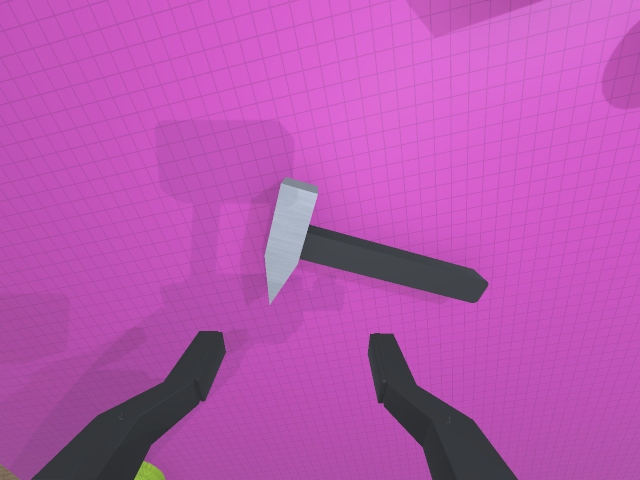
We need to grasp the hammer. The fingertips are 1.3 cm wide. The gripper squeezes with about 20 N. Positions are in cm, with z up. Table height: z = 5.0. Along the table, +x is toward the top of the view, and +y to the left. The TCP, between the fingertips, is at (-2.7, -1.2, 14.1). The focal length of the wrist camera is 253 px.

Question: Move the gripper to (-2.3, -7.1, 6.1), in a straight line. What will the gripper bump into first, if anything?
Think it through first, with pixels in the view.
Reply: Path of the gripper's tip: (296, 342) to (382, 259)
Height above the table: 9.1 cm to 1.1 cm
After 9.2 cm, a finger hits the hammer at (331, 255).
Answer: The hammer

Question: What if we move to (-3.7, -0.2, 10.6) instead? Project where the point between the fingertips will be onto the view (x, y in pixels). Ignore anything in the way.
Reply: (286, 311)

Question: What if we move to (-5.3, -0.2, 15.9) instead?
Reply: (273, 415)

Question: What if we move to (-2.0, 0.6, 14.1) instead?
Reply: (258, 331)

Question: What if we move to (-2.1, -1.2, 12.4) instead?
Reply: (299, 309)

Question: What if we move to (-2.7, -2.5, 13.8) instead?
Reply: (323, 337)

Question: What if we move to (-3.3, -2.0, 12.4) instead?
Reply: (315, 327)

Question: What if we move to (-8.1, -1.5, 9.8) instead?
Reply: (309, 352)

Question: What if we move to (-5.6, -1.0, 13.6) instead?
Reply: (296, 374)
